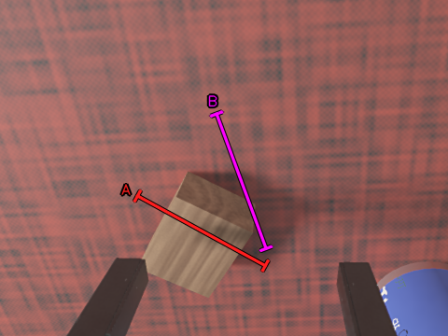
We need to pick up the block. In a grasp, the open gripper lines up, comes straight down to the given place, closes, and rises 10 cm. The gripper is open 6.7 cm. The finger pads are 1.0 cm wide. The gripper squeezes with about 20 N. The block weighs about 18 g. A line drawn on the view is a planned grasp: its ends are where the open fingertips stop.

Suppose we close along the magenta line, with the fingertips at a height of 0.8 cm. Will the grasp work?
No
